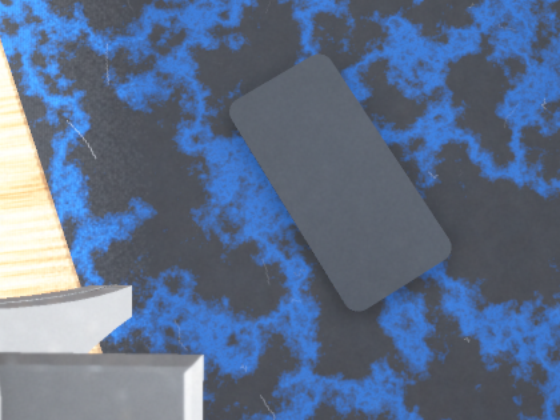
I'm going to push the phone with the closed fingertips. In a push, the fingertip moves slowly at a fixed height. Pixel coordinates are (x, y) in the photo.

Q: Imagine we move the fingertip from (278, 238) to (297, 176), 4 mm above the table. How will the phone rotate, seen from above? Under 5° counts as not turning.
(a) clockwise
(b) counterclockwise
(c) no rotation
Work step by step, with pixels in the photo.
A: In the photo, it goes mostly up.
The center of mass is at (337, 179).
The push's line passes left of the center of mass.
Pushing up, left of the center of mass, turns it clockwise.
Answer: a
